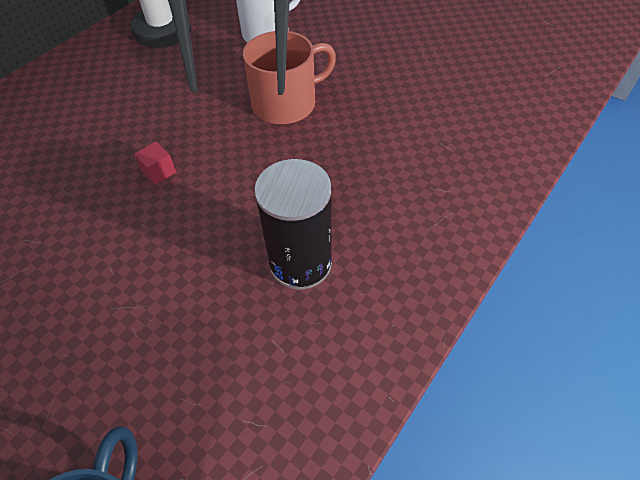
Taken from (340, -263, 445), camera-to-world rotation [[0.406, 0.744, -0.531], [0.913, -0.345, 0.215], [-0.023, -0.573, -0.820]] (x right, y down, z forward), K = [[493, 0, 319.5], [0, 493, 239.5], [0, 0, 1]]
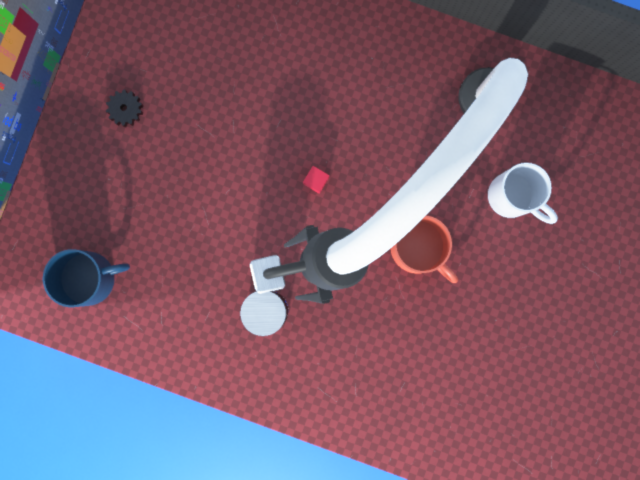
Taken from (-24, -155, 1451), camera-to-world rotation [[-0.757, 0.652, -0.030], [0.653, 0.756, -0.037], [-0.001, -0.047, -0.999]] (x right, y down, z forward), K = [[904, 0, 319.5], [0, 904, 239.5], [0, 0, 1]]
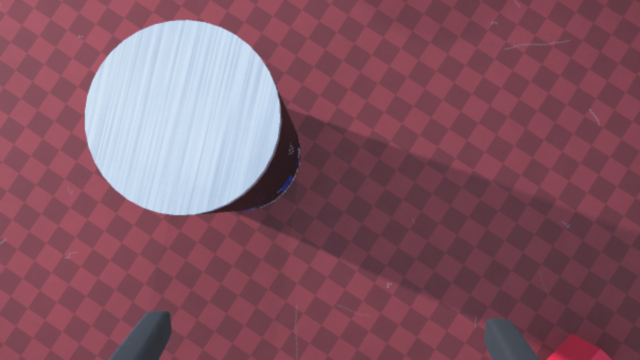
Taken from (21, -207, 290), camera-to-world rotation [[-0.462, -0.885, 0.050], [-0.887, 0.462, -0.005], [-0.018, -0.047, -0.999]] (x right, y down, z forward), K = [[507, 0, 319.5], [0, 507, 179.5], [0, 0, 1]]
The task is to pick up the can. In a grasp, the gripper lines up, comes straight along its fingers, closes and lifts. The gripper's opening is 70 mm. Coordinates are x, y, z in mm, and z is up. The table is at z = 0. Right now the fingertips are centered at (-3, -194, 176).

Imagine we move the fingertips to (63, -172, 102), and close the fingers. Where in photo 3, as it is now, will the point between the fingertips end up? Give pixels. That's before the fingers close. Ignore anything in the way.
(194, 147)

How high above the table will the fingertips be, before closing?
102 mm

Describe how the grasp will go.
It's held firmly, and lifts cleanly.
